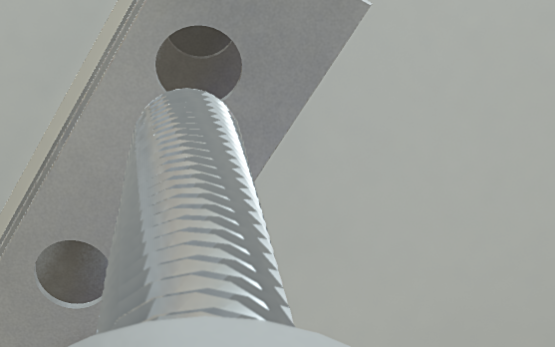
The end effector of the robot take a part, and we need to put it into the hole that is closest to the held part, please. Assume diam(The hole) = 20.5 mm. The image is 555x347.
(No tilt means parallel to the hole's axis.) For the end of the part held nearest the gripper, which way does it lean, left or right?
right

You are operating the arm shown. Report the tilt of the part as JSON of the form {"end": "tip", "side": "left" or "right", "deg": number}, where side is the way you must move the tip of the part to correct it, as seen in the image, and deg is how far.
{"end": "tip", "side": "right", "deg": 2.1}

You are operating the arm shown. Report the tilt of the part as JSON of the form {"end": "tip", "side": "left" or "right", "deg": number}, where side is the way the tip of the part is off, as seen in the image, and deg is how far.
{"end": "tip", "side": "left", "deg": 2.1}

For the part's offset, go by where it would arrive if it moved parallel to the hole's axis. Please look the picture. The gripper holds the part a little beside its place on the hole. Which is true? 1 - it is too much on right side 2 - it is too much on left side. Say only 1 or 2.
2

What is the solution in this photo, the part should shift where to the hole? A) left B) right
B

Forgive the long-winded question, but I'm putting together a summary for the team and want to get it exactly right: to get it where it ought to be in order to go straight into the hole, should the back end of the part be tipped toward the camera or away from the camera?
Away

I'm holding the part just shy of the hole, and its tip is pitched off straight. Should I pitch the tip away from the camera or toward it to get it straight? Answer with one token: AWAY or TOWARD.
TOWARD
